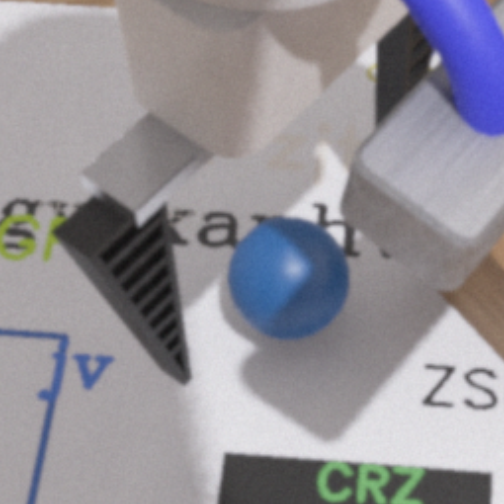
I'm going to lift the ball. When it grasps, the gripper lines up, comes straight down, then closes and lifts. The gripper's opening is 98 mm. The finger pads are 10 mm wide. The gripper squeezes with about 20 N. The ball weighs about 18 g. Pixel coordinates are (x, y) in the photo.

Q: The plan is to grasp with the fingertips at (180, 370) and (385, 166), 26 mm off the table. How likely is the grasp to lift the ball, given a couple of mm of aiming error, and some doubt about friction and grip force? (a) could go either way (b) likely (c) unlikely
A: a
